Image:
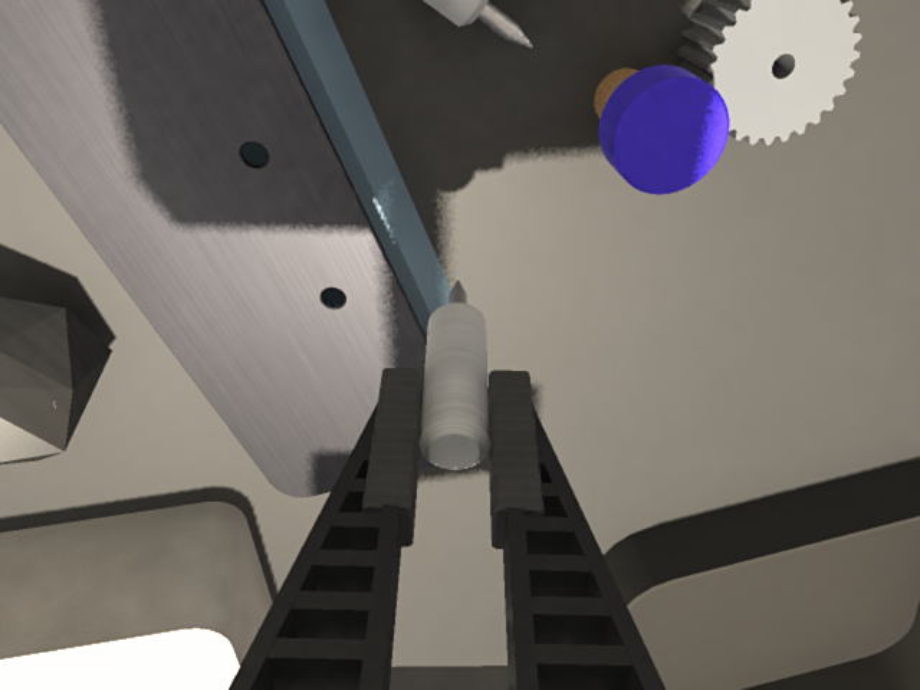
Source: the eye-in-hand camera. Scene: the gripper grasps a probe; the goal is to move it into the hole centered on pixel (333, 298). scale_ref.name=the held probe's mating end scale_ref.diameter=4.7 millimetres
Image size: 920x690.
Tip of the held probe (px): (458, 281)
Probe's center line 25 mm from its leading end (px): (456, 340)
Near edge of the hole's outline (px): (334, 288)
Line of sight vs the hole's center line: 35 deg
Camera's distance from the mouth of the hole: 20.8 cm
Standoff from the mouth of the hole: 11.9 mm

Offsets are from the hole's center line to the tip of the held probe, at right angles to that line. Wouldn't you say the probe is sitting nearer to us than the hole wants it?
Yes

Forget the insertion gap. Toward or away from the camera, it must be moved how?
Away from the camera

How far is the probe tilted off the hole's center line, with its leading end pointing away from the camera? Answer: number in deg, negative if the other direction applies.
0
